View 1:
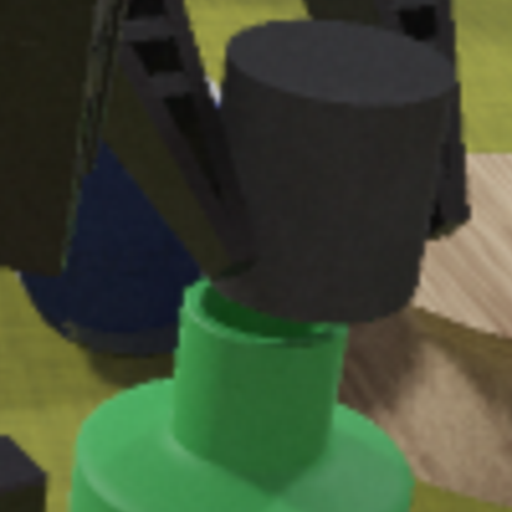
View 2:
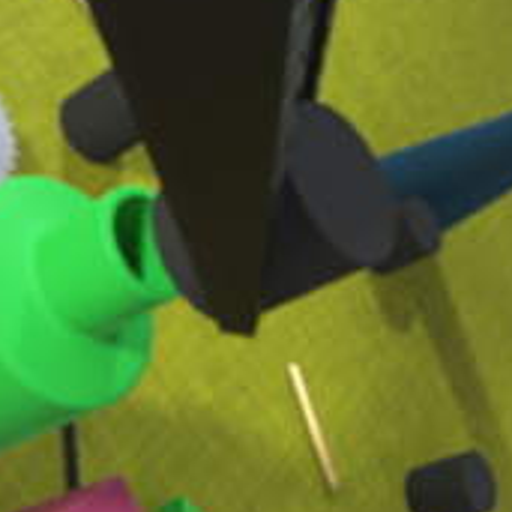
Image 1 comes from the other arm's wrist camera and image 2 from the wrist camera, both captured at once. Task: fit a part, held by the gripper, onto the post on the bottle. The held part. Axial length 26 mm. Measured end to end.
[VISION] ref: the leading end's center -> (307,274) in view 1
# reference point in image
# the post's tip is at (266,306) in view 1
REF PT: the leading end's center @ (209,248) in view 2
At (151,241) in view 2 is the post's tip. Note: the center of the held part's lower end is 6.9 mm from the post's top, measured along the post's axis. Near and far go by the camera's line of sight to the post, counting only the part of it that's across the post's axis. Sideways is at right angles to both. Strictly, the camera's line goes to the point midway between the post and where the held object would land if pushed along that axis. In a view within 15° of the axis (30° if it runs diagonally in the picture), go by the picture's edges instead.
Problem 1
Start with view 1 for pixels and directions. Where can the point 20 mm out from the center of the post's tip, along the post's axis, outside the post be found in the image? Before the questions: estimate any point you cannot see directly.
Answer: (290,146)
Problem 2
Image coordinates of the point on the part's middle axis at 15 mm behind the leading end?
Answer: (326,151)
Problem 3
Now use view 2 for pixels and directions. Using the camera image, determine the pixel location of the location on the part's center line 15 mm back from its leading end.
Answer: (285,209)
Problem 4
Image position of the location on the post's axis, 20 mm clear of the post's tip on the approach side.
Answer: (248,188)
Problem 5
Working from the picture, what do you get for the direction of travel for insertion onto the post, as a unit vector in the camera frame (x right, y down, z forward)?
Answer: [-0.75, 0.31, 0.58]
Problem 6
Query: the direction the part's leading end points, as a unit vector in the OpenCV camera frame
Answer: [-0.75, 0.31, 0.58]
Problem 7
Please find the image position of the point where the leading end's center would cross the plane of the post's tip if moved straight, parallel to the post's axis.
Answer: (177,264)
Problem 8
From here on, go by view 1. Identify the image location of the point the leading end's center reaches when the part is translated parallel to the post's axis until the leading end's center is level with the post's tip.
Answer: (299,328)
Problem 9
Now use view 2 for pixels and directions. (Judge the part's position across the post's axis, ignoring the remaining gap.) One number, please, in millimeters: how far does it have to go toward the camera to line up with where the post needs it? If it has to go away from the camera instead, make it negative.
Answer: +3.1 mm
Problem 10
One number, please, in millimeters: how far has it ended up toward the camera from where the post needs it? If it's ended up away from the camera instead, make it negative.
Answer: -3.1 mm
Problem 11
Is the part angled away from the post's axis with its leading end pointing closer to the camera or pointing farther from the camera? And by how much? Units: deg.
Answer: 0°
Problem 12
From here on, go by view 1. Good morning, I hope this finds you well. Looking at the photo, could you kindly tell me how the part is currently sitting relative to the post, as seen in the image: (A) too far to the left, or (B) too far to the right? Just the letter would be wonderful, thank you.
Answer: B
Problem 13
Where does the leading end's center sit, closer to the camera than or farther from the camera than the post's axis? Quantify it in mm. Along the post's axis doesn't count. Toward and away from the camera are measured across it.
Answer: 4.4 mm closer
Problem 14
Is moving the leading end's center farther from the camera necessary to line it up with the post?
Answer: yes
